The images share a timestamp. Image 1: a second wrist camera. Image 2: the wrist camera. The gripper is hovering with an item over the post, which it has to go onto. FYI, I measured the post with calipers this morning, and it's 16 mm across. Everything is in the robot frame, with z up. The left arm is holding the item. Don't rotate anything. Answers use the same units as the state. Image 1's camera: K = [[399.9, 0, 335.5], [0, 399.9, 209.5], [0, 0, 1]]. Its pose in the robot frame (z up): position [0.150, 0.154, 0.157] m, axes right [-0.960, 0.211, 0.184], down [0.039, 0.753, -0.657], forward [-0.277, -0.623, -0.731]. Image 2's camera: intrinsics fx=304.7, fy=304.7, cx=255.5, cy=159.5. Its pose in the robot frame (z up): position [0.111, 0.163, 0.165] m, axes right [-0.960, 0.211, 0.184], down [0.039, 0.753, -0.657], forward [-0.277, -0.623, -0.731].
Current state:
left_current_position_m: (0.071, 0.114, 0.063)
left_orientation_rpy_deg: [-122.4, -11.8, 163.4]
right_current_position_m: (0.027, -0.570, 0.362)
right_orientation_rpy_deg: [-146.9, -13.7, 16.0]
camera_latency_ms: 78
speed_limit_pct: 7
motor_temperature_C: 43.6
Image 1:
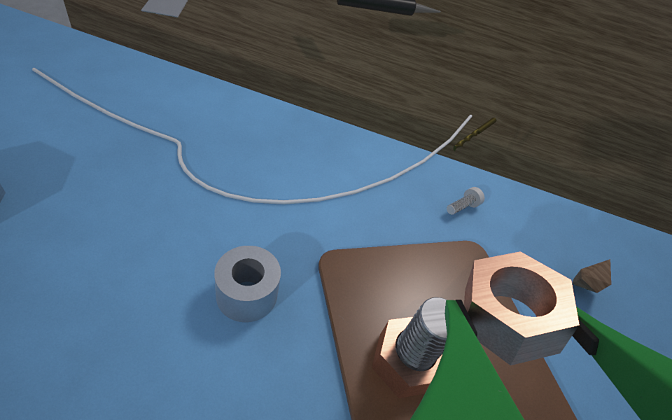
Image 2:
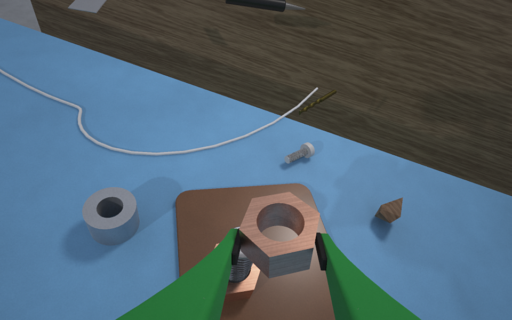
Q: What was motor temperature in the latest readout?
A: 43.6 C
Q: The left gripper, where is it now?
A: (0.071, 0.114, 0.063)
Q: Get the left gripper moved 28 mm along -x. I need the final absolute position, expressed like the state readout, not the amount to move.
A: (0.043, 0.114, 0.063)
